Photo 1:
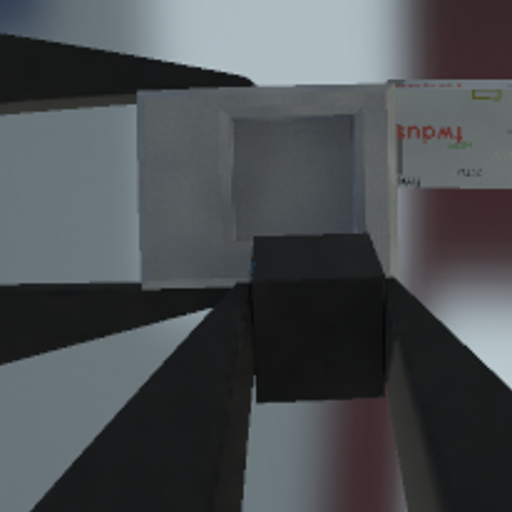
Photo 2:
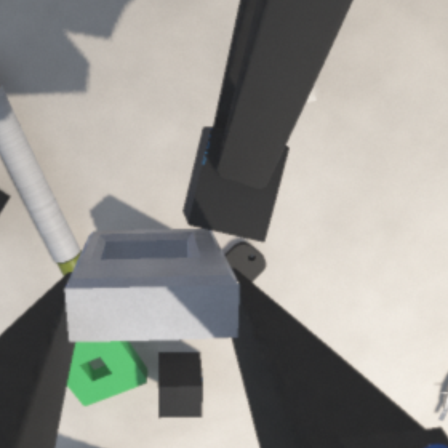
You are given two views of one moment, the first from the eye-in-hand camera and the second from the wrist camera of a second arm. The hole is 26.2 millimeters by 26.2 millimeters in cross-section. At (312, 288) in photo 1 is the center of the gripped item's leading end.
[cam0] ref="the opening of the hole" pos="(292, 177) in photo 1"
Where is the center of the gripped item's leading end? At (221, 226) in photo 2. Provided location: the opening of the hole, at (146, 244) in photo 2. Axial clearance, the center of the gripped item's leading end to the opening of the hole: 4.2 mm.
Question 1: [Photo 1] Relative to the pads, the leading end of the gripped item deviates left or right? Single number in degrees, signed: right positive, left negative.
-2
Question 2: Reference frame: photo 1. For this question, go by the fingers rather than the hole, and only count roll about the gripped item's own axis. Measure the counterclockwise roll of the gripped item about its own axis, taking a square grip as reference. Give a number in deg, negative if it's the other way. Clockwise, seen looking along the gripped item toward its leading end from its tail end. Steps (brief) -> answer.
Across its leading end, its midline runs from (258, 290) to (366, 286)
Square in the fingers, that would run from (258, 290) to (366, 286)
So it's rolled about 0°
Answer: 0
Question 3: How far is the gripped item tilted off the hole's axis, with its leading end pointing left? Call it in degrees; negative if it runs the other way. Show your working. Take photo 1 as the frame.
Leading end at (312, 288)
20 mm back along its center line: (317, 324)
If it were straight, that would be at (312, 298)
The difference has a component of 4.3 px right
At about 5.51 px/mm, that's 4.3 / 5.51 = 0.8 mm
Its tail end leans asin(0.8 / 20) = 2° that way, so its leading end points left
Answer: 2
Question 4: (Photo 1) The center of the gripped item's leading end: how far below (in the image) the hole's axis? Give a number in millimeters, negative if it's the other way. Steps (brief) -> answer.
Leading end at (312, 288), hole at (292, 177)
Gap along the axis ≈ 4.2 mm
Pushed straight in, it lands at (312, 286)
Its miss has a component of 109.6 px down in the image
Scale that way ≈ 4.8 px/mm
Offset = 109.6 / 4.8 = 22.8 mm
Answer: 22.8
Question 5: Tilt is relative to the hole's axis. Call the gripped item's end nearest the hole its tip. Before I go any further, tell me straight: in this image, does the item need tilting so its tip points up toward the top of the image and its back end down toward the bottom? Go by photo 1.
No
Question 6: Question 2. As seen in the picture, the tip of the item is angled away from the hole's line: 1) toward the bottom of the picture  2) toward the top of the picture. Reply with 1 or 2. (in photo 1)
2
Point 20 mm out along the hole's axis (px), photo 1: (289, 172)
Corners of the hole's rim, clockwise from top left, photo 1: (229, 116), (353, 113), (356, 238), (231, 241)
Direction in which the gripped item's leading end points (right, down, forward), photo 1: [-0.12, -0.31, 0.94]
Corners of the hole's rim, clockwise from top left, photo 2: (105, 235), (186, 233), (193, 255), (98, 257)
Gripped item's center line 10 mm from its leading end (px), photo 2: (229, 195)
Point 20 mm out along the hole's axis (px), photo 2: (144, 178)
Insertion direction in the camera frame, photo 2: [0.01, 0.95, 0.30]
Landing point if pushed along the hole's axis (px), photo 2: (221, 240)
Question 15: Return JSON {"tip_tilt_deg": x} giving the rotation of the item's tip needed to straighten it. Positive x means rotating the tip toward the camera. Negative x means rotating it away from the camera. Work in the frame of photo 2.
{"tip_tilt_deg": -3}
